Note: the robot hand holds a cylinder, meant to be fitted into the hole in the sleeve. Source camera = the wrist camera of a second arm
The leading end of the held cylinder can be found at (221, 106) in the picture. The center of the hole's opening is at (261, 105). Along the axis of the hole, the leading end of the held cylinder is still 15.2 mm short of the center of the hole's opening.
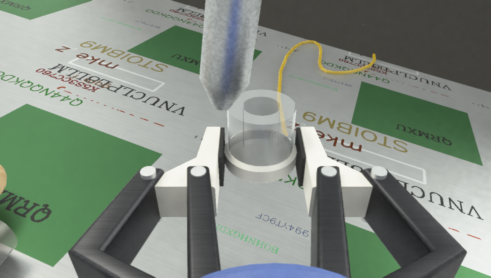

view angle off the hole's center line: 59.6°
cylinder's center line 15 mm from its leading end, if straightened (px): (219, 51)
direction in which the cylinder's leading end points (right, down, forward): [-0.13, 0.86, 0.50]

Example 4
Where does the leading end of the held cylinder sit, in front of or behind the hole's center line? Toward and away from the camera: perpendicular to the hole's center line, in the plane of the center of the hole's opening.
in front

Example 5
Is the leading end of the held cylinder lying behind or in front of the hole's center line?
in front

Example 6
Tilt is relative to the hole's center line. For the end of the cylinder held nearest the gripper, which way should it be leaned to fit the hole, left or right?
left

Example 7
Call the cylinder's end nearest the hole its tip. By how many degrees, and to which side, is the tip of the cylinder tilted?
7.7° to the left

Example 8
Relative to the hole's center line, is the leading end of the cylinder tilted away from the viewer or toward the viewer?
toward

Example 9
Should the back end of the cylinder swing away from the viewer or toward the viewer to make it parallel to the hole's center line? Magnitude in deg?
4.9° toward
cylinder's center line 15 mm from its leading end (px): (227, 50)
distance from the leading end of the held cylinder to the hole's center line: 28.8 mm
